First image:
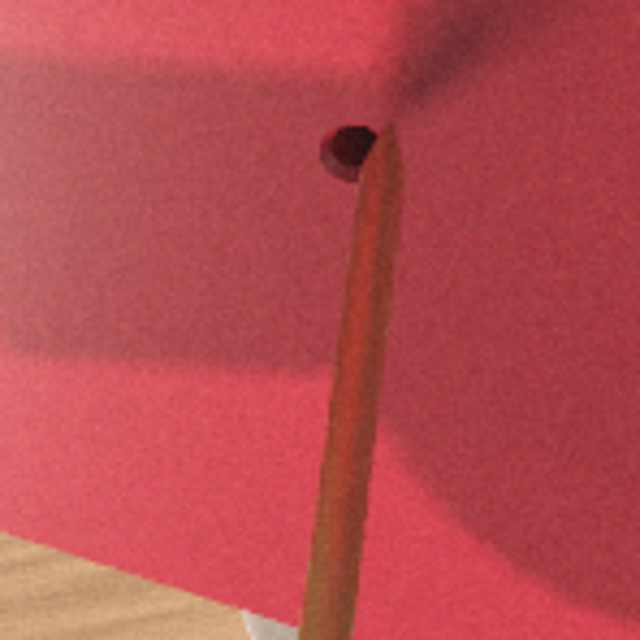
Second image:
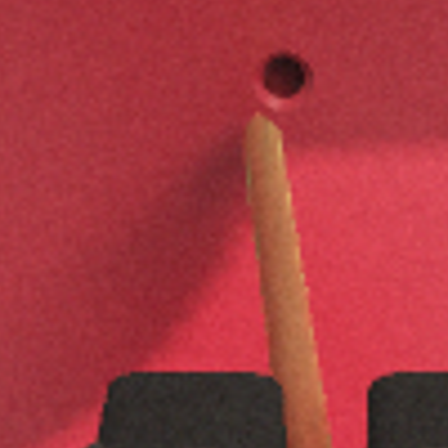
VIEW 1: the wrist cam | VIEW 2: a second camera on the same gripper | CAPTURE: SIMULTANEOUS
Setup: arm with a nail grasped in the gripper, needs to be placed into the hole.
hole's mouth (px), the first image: [355, 154]
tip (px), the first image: [389, 123]
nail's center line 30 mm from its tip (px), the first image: [332, 579]
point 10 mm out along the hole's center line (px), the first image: [343, 285]
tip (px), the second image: [257, 115]
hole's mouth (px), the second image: [283, 81]
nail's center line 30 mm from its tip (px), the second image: [289, 337]
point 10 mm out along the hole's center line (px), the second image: [289, 145]
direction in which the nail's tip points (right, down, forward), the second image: [-0.12, -0.57, 0.82]
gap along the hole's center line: 0.2 mm
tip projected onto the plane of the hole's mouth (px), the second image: [257, 114]
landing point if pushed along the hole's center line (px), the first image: [389, 121]
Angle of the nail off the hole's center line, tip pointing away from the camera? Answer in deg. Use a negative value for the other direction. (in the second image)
1
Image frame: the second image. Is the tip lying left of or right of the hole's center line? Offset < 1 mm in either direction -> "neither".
left
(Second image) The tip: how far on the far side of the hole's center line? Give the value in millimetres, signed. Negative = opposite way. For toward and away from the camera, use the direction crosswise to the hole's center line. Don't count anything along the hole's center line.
2.2
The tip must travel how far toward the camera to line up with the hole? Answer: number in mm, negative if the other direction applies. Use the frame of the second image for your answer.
2.2
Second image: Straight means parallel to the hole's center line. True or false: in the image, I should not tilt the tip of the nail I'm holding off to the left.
True
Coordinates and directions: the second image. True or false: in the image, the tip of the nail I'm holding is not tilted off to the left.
False
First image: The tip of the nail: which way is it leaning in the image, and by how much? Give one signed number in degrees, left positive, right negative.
-2°
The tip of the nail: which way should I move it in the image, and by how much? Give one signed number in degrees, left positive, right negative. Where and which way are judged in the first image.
2°
